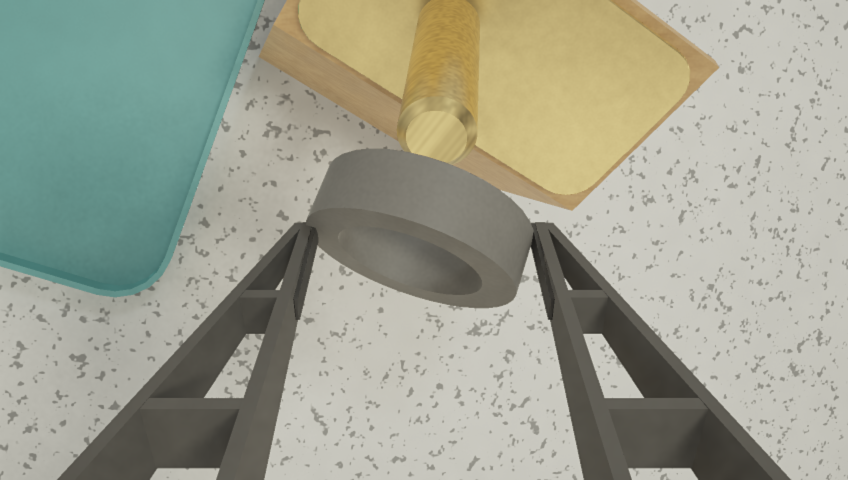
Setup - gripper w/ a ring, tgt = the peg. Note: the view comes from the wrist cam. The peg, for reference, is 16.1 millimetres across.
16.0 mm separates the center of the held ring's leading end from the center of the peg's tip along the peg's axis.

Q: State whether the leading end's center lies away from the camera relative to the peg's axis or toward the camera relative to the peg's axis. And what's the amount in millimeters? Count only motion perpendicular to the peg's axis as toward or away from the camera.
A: away, 5.1 mm
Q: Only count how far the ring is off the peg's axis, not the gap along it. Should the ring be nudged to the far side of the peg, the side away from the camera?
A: No
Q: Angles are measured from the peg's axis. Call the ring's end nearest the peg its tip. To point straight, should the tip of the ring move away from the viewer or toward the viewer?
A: away
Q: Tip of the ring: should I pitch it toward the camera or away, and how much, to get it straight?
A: Away, 30.2°
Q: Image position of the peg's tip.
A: [436, 138]
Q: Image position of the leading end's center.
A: [429, 207]
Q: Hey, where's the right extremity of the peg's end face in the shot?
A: [466, 141]
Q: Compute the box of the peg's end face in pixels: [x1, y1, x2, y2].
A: [405, 110, 467, 164]
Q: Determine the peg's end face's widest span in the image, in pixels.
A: 61 px
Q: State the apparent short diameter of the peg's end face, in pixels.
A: 53 px
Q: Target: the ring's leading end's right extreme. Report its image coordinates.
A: [532, 240]
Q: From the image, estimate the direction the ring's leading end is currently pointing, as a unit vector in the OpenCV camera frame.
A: [0.32, -0.88, 0.35]
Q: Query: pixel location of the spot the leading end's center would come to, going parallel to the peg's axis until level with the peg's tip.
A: [434, 160]
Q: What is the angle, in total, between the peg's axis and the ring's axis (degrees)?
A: 32.5°
